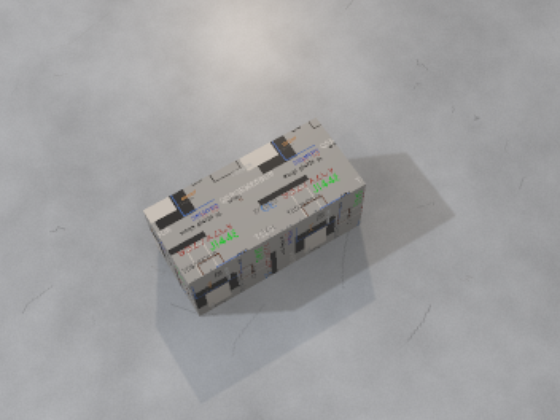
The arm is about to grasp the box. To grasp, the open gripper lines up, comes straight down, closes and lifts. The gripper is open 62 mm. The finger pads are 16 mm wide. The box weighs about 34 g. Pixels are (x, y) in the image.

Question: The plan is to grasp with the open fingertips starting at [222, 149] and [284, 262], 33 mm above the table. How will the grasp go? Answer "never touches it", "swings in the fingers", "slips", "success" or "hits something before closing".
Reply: success
